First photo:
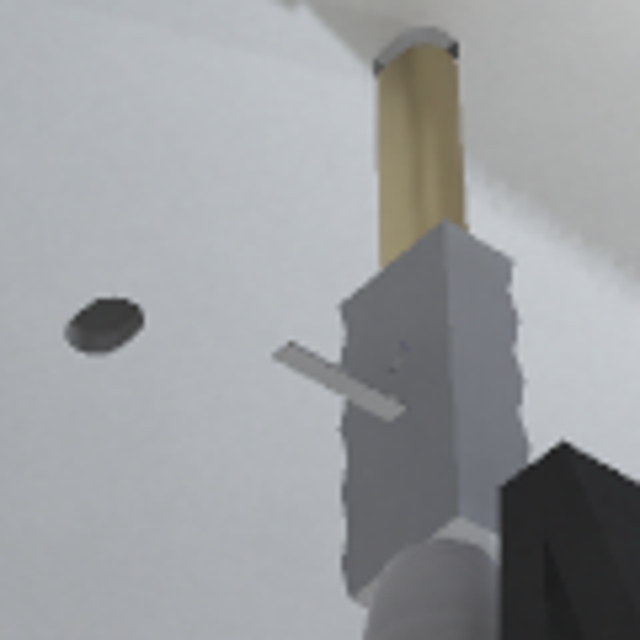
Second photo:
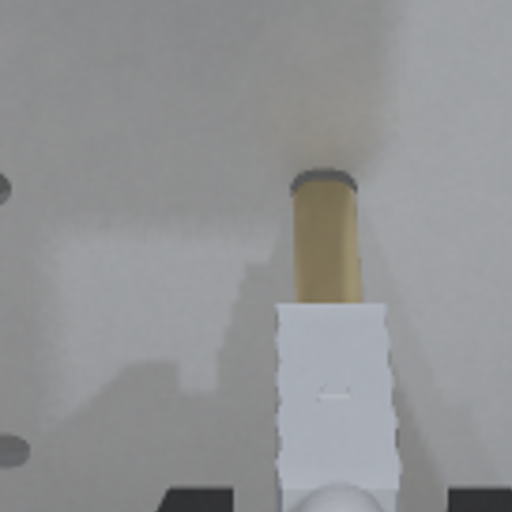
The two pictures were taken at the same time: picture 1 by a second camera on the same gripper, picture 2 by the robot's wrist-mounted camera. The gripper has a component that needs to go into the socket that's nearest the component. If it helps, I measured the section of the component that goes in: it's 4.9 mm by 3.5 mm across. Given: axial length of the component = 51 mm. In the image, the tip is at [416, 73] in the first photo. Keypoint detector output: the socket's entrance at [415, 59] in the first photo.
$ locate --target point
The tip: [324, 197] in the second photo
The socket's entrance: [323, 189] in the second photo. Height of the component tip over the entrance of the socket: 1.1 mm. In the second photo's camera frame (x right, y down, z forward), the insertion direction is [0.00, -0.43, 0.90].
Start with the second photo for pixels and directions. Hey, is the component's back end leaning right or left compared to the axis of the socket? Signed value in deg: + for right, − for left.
0
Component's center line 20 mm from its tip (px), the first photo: [430, 378]
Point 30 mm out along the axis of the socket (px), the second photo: [338, 493]
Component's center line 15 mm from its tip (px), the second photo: [330, 335]
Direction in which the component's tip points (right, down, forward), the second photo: [0.00, -0.43, 0.90]
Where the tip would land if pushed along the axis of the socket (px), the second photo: [323, 189]
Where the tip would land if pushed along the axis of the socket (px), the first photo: [415, 59]

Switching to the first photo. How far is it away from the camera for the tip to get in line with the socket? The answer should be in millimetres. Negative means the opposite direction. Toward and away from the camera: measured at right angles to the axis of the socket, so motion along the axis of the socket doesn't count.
0.0
